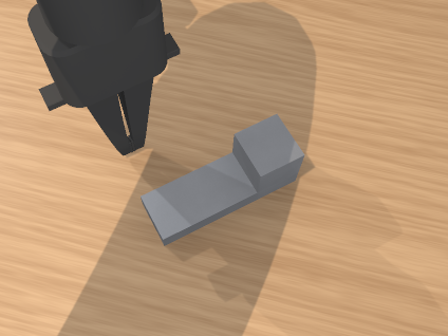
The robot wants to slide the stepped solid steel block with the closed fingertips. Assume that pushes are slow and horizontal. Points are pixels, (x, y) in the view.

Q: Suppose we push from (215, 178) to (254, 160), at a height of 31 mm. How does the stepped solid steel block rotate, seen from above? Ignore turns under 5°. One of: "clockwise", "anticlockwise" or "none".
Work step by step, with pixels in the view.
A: In the view, it goes mostly right.
The center of mass is at (236, 175). Projected to the push's height, it's at (237, 167).
The push's line passes through the center of mass.
Pushing right, through the center of mass, slides it with almost no turn.
Answer: none
